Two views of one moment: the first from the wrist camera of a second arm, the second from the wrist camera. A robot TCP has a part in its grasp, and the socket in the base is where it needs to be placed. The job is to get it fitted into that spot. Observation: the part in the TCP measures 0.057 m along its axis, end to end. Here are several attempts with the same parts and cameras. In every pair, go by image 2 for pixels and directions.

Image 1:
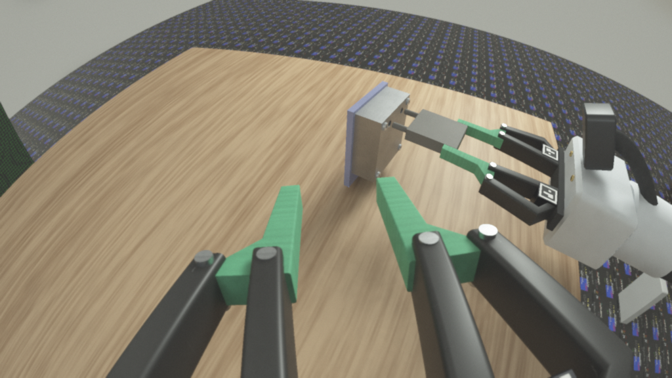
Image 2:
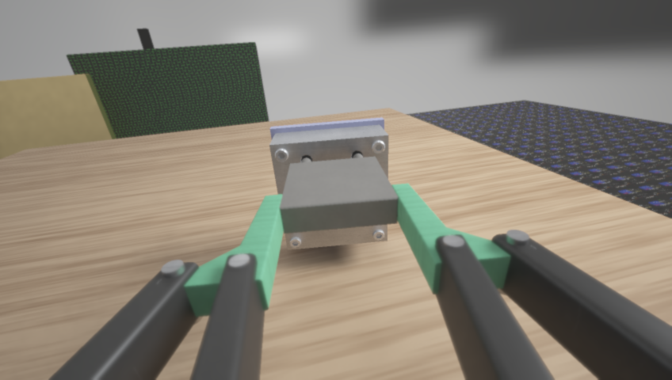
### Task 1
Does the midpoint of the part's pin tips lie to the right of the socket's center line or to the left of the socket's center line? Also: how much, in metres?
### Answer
0.000 m
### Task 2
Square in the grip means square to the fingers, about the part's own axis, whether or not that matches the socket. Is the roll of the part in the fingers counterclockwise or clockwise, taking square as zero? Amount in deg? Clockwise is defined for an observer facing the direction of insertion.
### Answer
0.0°
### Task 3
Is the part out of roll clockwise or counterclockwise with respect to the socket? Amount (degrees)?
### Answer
0.0°
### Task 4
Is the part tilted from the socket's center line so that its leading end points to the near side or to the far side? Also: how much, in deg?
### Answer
0.0°
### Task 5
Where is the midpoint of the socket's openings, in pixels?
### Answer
[331, 158]

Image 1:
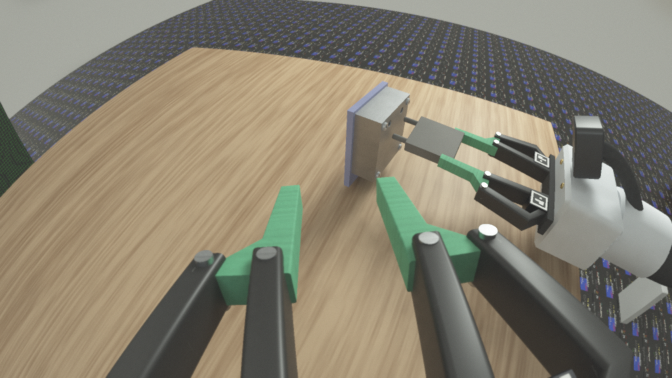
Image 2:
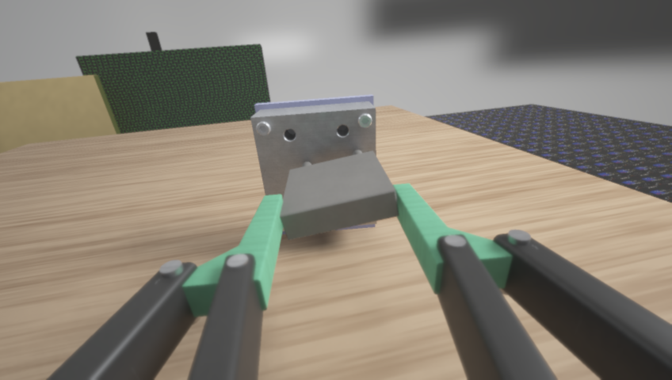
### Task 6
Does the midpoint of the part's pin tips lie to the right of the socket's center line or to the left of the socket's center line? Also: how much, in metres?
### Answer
right, 0.008 m
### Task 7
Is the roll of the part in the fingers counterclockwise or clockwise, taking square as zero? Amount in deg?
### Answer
counterclockwise, 8.6°
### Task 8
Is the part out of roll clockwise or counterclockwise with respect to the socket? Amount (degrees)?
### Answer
counterclockwise, 8.6°
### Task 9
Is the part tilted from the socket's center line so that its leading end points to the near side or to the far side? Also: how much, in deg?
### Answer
near side, 0.8°
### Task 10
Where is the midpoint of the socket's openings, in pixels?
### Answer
[316, 132]

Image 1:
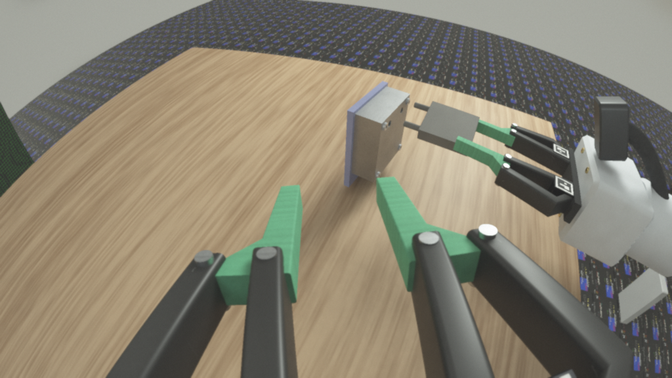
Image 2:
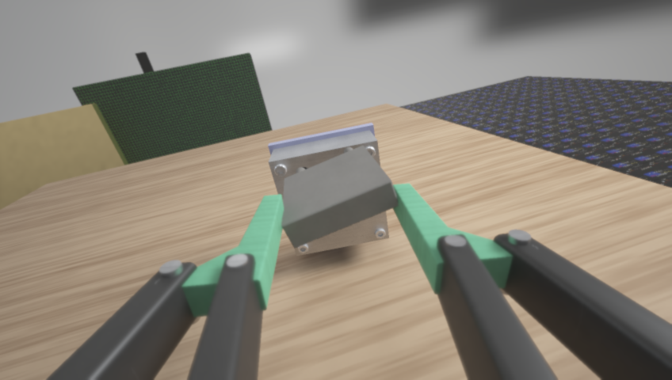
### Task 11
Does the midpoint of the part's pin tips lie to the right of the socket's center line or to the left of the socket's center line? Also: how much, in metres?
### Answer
left, 0.001 m
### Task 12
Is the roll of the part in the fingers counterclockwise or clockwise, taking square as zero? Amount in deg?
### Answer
counterclockwise, 17.4°
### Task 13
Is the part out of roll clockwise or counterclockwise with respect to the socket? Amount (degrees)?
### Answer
counterclockwise, 11.0°
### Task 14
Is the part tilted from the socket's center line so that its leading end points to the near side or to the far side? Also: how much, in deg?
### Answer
far side, 0.3°
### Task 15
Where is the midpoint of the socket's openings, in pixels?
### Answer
[327, 167]

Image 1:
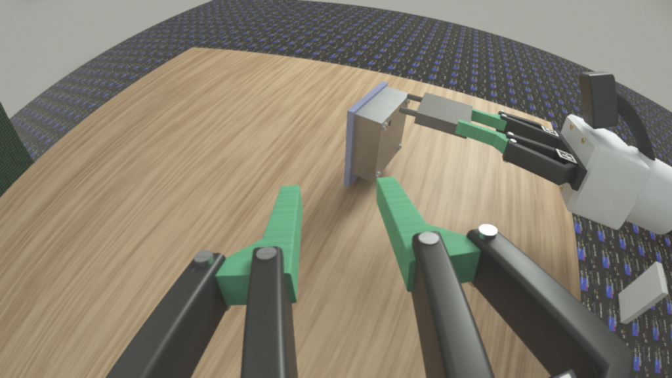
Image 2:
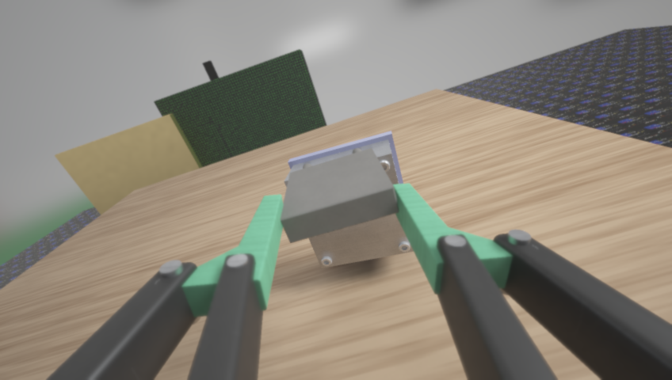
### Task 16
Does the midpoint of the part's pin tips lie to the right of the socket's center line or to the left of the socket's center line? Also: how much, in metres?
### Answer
left, 0.008 m
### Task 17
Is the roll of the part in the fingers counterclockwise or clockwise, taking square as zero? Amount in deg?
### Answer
counterclockwise, 12.7°
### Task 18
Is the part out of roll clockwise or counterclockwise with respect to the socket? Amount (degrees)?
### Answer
clockwise, 1.0°
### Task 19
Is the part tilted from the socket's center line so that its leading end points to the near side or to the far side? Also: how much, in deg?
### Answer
far side, 3.8°
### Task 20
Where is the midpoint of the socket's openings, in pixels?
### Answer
[341, 183]

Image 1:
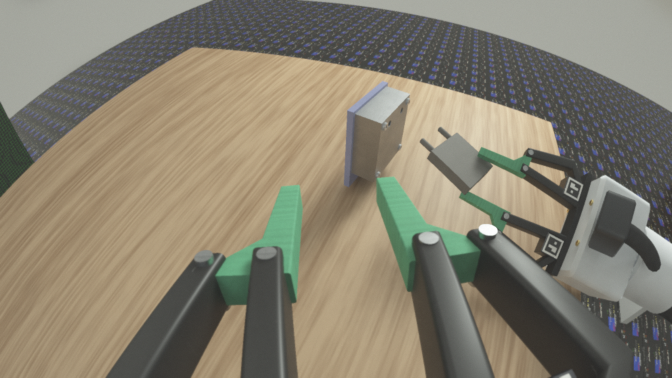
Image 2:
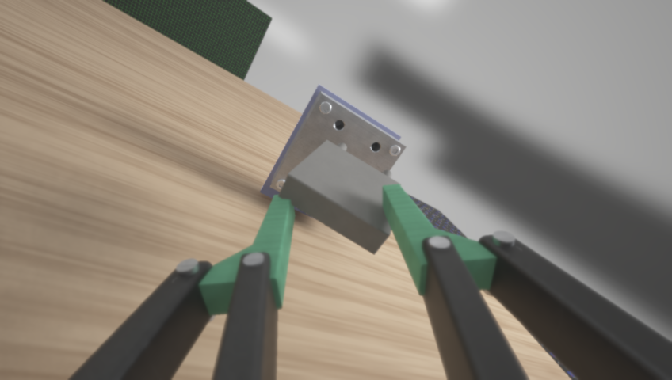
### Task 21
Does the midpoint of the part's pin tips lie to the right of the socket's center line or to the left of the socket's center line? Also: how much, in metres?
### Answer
left, 0.002 m
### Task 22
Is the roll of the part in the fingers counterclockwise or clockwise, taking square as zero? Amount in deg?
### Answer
clockwise, 31.3°
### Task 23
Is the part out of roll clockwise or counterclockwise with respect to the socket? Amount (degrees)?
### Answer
counterclockwise, 4.0°
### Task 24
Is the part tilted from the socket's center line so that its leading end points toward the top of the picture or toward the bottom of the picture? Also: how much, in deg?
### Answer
up, 2.6°
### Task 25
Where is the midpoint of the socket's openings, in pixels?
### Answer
[358, 136]

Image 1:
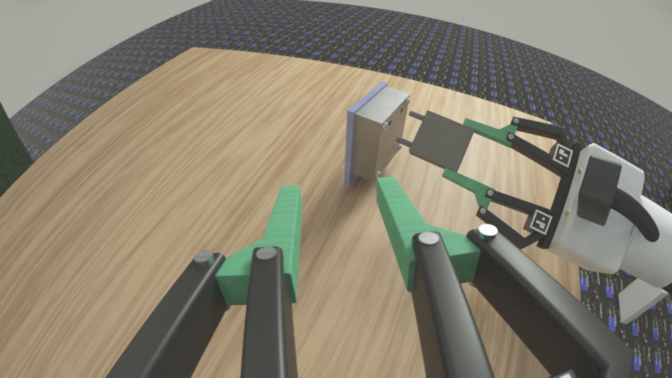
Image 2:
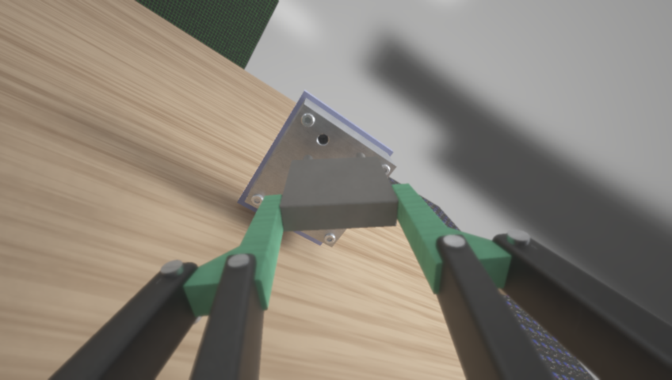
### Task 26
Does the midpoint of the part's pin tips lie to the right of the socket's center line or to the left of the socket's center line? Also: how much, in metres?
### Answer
left, 0.005 m
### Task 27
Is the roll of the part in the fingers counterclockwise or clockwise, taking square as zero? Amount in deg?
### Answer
clockwise, 2.0°
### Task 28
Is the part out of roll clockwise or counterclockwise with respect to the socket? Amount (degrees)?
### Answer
counterclockwise, 36.2°
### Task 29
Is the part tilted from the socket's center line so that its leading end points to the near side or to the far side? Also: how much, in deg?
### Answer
near side, 1.2°
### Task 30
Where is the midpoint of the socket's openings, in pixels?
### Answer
[343, 152]
